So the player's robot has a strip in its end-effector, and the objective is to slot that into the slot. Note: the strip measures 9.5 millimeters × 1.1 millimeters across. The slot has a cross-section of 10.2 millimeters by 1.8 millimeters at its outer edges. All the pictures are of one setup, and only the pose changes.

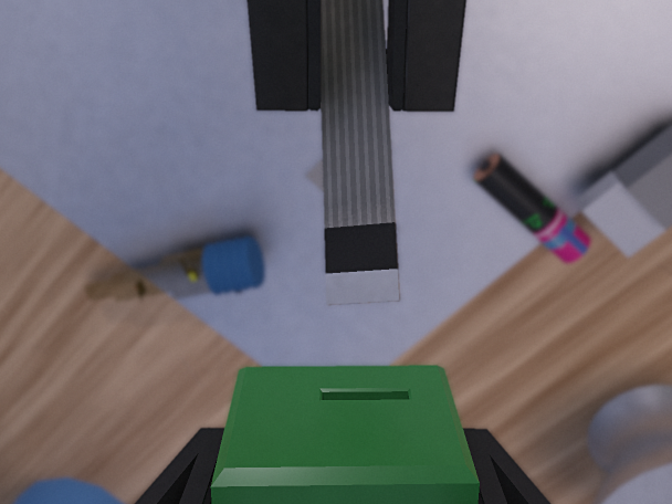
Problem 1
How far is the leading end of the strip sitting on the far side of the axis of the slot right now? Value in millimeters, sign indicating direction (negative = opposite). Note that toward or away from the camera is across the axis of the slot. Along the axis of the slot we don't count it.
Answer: 8.9

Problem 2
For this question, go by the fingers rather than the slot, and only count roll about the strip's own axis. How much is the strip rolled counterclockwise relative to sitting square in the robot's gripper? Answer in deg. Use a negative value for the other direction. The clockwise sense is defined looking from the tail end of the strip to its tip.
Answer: -16

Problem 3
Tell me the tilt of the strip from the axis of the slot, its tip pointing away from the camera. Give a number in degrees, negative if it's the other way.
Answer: -31

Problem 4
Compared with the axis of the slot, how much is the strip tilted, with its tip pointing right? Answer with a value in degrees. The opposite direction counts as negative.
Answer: 4

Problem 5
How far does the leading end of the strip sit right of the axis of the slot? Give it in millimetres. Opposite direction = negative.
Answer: -0.5
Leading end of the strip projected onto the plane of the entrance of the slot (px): [362, 354]

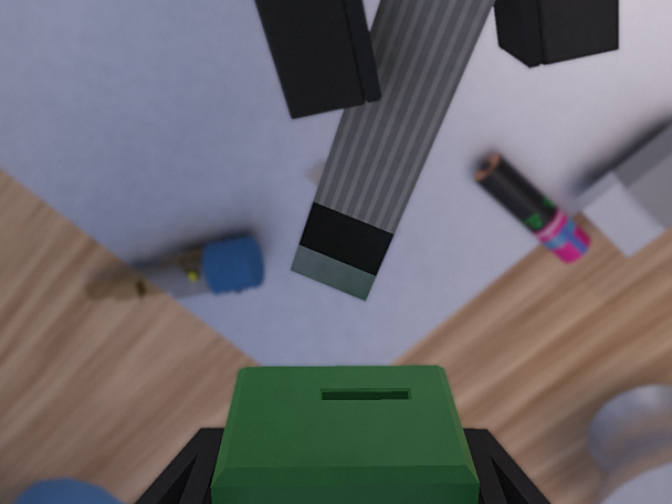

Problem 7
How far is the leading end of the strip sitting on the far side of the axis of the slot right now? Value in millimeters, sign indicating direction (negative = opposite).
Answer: 2.9

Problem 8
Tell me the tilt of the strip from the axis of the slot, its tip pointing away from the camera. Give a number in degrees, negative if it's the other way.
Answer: 16

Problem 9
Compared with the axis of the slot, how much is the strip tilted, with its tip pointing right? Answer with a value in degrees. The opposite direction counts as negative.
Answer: -16

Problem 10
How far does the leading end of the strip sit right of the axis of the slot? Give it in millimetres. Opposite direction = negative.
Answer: -4.4
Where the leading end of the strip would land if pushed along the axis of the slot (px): [328, 379]

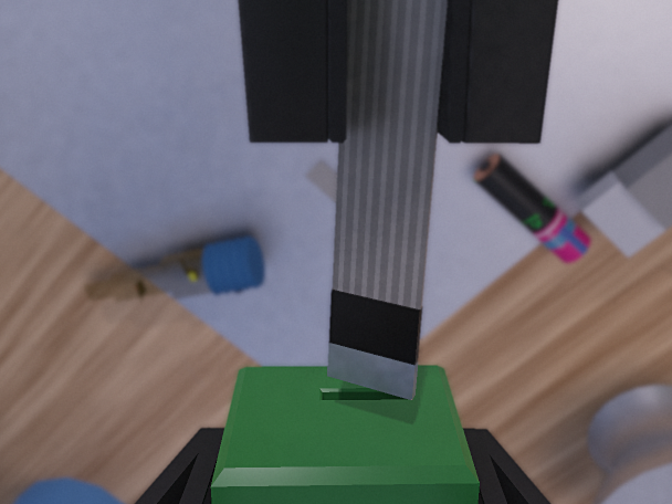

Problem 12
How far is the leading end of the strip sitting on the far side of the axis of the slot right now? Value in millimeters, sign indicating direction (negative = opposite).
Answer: -7.3

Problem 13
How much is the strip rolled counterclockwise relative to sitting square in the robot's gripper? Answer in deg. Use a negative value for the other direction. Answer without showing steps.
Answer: -25

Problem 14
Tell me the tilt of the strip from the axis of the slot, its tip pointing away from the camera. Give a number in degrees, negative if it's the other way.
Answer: -1

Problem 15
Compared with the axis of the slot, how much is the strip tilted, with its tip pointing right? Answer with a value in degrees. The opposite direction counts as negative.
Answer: -2

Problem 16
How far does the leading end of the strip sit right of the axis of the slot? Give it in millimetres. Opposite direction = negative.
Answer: 0.5
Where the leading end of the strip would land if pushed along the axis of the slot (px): [369, 433]

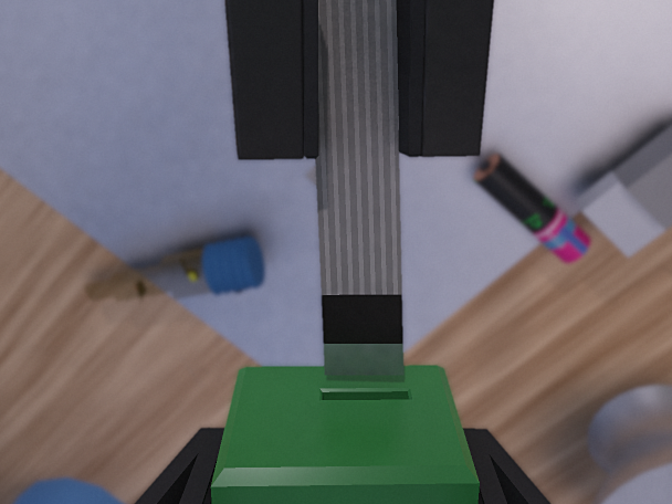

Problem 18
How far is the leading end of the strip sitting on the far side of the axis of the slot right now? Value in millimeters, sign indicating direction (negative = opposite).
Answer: 2.1

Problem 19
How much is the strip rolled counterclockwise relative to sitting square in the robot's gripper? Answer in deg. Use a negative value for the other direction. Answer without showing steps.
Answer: -15

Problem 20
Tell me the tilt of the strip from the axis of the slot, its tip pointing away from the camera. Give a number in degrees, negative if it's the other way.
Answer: -7

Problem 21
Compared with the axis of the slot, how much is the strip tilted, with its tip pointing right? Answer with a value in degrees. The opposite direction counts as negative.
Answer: 3

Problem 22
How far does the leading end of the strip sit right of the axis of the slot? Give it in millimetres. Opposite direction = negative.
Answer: -0.2
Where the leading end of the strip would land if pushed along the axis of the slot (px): [364, 383]

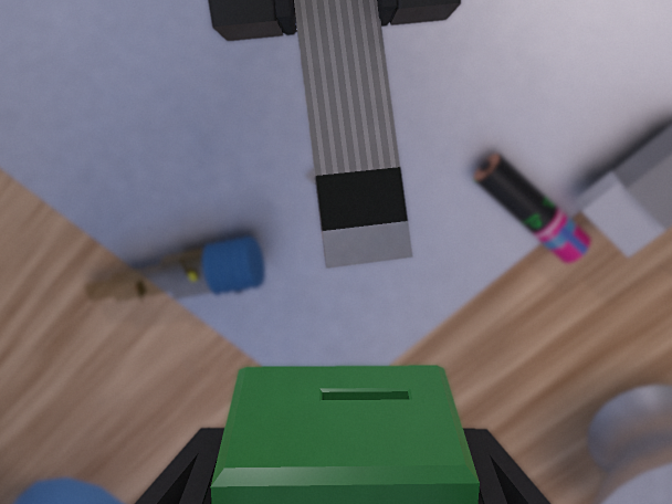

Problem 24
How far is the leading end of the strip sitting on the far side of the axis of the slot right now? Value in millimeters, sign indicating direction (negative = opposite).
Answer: -1.4

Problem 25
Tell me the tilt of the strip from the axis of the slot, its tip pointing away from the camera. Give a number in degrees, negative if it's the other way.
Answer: -22

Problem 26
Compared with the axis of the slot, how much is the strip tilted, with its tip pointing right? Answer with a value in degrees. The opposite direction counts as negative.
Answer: 9

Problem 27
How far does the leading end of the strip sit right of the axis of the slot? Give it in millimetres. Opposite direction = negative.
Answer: 0.2
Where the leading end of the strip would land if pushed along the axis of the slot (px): [366, 401]

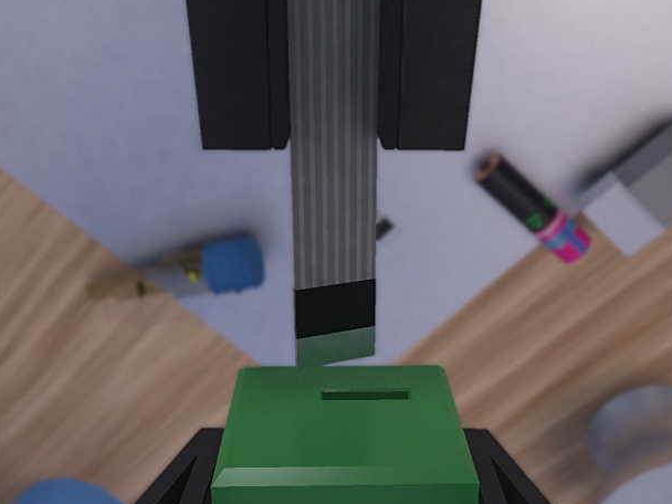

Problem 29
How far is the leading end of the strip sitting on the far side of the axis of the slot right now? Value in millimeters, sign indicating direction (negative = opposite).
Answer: 1.0

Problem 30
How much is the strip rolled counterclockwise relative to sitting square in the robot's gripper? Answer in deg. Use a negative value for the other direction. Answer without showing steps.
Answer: 17

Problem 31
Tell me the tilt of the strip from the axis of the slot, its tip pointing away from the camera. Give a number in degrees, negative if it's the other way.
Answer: 1

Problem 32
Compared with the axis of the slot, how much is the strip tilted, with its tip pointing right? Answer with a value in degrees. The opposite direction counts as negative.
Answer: 1

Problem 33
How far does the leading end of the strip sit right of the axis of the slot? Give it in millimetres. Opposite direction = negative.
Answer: -3.6
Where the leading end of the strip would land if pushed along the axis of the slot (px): [335, 388]

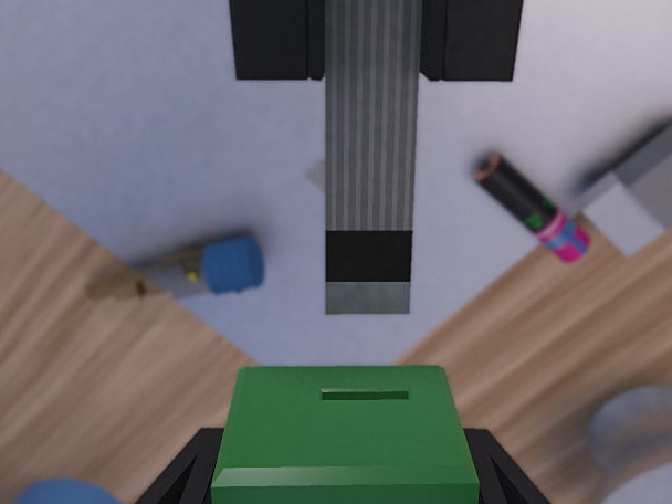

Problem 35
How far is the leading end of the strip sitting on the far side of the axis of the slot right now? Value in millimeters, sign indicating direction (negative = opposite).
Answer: 0.0

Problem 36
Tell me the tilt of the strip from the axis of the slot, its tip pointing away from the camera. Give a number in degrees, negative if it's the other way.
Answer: 0

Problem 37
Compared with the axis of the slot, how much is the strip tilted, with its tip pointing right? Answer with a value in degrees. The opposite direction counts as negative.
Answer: 0

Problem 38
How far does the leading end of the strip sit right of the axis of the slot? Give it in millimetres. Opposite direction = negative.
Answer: 0.0
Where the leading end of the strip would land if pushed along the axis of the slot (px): [365, 393]

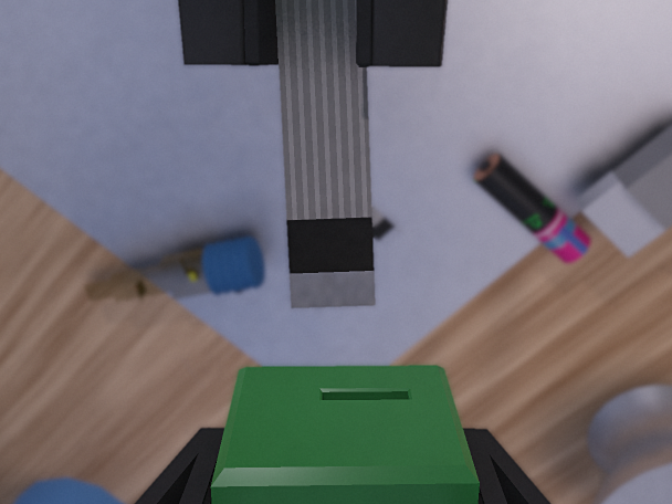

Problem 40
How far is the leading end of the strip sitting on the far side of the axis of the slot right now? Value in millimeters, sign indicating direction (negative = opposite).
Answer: 0.0

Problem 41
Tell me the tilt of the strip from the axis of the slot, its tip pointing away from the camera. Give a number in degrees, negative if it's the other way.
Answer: -11

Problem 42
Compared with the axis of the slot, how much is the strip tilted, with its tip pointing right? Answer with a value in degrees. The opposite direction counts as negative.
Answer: 3

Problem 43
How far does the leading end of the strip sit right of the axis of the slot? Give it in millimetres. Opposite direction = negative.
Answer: -3.8
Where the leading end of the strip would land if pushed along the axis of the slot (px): [333, 393]
